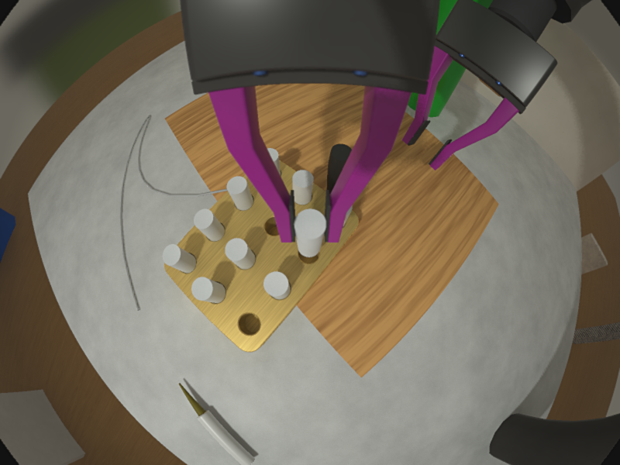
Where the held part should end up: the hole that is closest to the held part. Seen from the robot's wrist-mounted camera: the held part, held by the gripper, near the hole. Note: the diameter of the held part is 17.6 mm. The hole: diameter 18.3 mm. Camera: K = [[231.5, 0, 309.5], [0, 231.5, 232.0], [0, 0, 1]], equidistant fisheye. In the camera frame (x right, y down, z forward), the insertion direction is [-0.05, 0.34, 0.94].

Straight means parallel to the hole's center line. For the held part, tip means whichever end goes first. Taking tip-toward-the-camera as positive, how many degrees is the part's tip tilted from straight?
-4 degrees
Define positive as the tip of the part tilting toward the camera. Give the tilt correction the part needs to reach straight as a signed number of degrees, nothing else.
4
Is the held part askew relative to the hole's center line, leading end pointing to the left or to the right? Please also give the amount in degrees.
Right, 1°
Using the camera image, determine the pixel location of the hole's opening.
(309, 252)
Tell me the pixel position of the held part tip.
(309, 246)
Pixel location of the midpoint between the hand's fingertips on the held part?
(310, 233)
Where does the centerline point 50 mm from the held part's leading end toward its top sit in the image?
(310, 226)
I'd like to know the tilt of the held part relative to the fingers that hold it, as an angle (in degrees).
26°
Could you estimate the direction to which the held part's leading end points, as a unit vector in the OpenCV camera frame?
[-0.01, 0.28, 0.96]
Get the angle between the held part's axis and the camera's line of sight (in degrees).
13°
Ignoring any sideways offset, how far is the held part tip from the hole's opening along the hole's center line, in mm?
Unclear at this size: probably 3 to 24 mm. A closer look would settle it.
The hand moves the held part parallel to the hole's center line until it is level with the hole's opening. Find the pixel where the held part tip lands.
(308, 252)
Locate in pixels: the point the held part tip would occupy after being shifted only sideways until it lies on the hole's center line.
(310, 246)
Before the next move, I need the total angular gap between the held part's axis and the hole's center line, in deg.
4°
